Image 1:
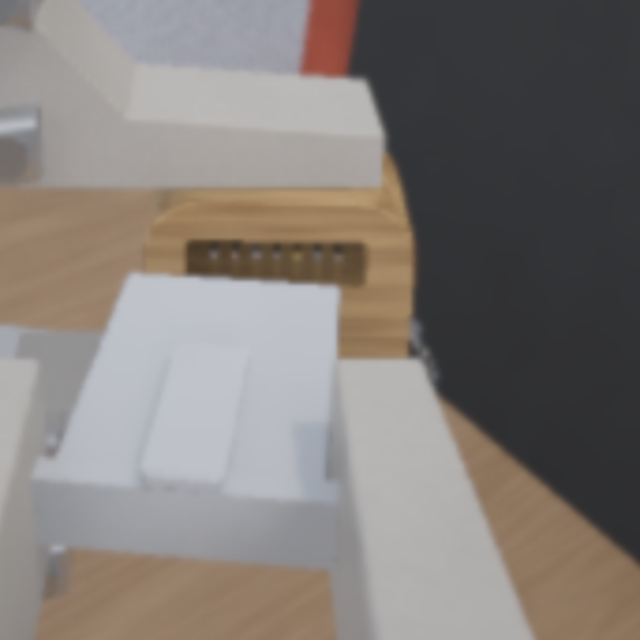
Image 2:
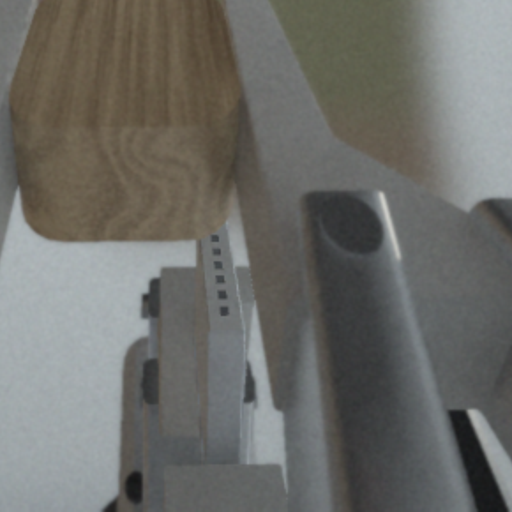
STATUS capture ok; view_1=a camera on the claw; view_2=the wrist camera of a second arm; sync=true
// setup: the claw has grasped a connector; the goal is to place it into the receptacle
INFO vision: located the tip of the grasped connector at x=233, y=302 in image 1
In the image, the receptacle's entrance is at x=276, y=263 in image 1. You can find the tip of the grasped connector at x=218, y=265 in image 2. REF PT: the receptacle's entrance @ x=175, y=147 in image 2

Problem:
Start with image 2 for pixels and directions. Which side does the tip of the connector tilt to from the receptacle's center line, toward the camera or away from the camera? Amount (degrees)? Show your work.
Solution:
Tip at x=218, y=265
20 mm back along its center line: x=215, y=375
If it were straight, that would be at x=212, y=360
The difference has a component of 14.7 px toward the camera
At about 8.16 px/mm, that's 14.7 / 8.16 = 1.8 mm
Its rear end leans asin(1.8 / 20) = 5° that way, so its tip points away from the camera
Answer: away, 5°
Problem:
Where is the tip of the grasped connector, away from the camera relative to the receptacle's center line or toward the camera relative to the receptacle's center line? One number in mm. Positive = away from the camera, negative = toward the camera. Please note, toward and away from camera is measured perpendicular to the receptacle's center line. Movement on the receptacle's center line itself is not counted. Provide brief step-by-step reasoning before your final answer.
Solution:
Image 2: tip at x=218, y=265, receptacle at x=175, y=147
Image 1: tip at x=233, y=302, receptacle at x=276, y=263
Let g be the gap along the axis, d the offset away from image 2's camera, and s the offset to the right in image 2
s ≈ 6.2 mm
In image 2 it looks 13.8 mm out along the axis: 0.69 g - 0.72 d + 0.04 s = 13.8
In image 1 it looks -3.5 mm across the axis (right is positive): 1.0 d - 0.09 s = -3.5
Solving: g = 16.6 mm, d = -2.9 mm
Answer: -2.9
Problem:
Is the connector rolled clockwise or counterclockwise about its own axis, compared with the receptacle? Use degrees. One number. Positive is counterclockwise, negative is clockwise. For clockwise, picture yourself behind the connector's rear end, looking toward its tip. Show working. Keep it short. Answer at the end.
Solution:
Across its tip, its midline runs from x=201, y=265 to x=235, y=264
Matched to the receptacle, that would run from x=201, y=265 to x=235, y=264
So it's rolled about 0°
Answer: 0
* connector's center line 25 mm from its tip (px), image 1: x=184, y=517
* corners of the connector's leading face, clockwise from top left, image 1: x=128, y=271, x=340, y=284, x=338, y=333, x=129, y=319
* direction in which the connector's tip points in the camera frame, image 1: [0.11, -0.37, 0.92]
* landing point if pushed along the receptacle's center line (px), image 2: x=223, y=171
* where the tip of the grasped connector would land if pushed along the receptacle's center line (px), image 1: x=238, y=208
